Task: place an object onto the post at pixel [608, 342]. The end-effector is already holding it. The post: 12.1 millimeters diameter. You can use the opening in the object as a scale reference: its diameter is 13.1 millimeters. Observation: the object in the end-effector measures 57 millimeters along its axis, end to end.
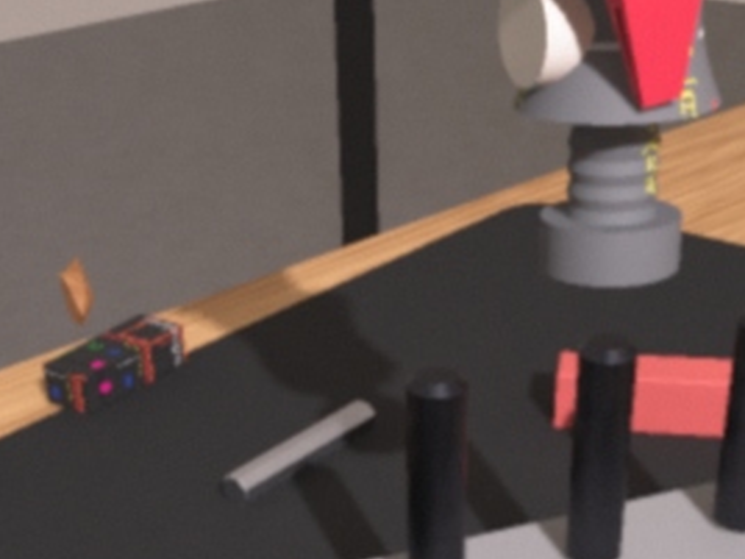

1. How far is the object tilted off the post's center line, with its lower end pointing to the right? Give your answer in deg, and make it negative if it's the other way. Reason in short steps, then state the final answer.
Lower end at [608, 266]
30 mm back along its center line: [616, 85]
If it were straight, that would be at [621, 87]
The difference has a component of 4.9 px to the left
At about 6.34 px/mm, that's 4.9 / 6.34 = 0.8 mm
Its back end leans asin(0.8 / 30) = 2° that way, so its lower end points to the right
So: 2
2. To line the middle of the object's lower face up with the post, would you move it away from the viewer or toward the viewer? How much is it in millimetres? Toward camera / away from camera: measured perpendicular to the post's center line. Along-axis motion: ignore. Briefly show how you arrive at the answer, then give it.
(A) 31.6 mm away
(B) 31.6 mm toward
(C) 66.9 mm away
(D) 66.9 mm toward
Lower end at [608, 266], post at [608, 342]
Gap along the axis ≈ 28.0 mm
Pushed straight on, it lands at [597, 412]
Its miss has a component of 70.4 px toward the viewer
Scale that way ≈ 2.23 px/mm
Offset = 70.4 / 2.23 = 31.6 mm
So: A
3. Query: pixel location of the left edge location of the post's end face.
[587, 341]
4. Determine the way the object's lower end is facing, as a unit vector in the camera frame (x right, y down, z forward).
[0.05, 0.88, 0.48]
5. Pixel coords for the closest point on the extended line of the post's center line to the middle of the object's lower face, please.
[618, 206]
